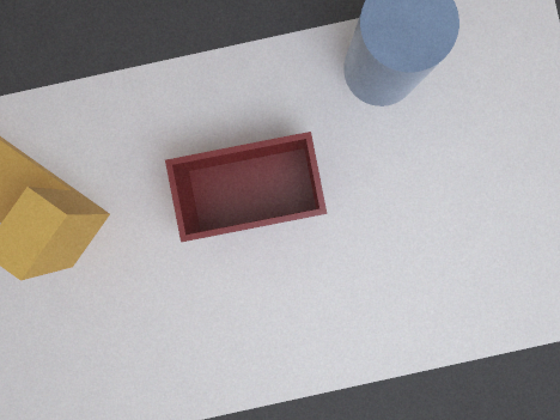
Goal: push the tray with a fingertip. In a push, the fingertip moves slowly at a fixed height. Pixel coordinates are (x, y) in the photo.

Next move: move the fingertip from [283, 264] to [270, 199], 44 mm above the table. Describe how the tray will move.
It slides, and turns counterclockwise by about 15° (seen from above).
